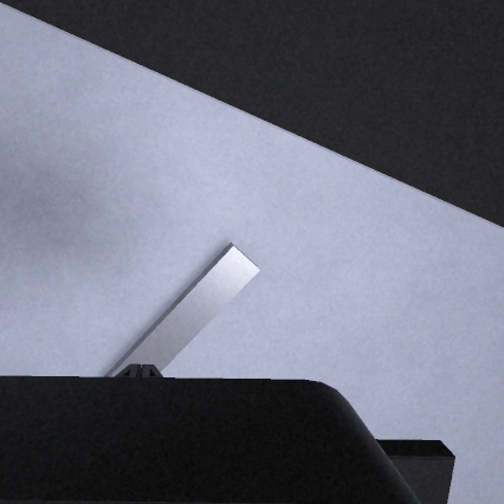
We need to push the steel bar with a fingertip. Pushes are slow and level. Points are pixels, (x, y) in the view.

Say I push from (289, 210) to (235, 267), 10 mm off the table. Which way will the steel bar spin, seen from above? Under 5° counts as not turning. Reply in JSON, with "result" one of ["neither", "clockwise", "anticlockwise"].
{"result": "neither"}
